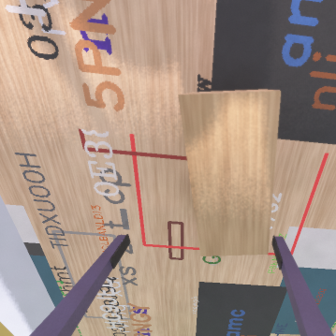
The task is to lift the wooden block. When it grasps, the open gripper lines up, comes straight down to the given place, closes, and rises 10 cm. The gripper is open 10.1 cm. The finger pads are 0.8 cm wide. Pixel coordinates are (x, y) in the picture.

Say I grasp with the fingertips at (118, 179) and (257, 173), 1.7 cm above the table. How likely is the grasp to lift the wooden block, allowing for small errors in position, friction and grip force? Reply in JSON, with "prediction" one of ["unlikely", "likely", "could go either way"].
{"prediction": "unlikely"}
